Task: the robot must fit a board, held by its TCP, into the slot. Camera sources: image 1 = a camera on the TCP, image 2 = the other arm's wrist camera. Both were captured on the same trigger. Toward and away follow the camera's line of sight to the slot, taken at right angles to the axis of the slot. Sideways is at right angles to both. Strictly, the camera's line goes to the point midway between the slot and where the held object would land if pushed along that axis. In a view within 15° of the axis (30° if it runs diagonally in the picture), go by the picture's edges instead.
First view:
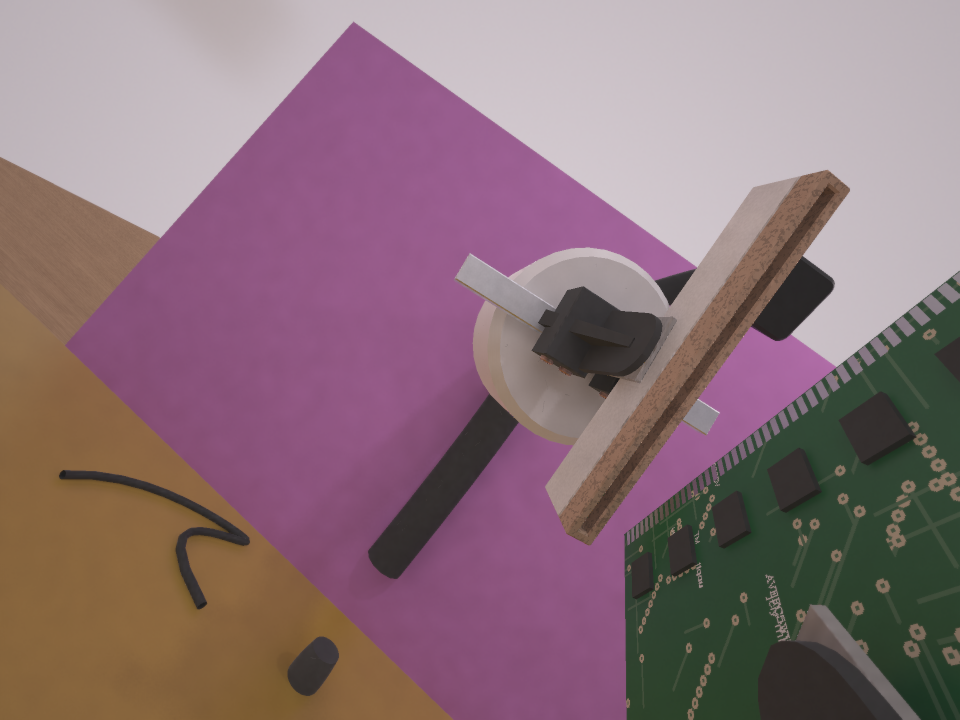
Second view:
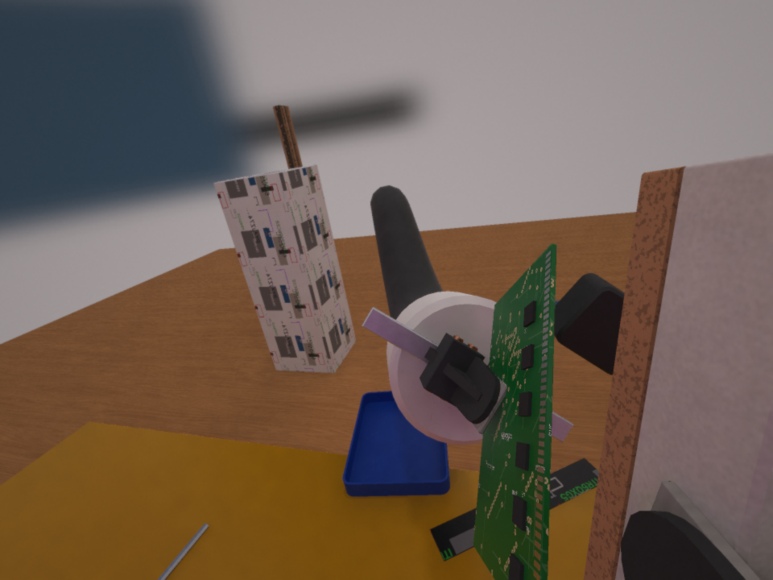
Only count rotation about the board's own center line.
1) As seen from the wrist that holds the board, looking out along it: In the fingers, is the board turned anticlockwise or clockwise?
clockwise
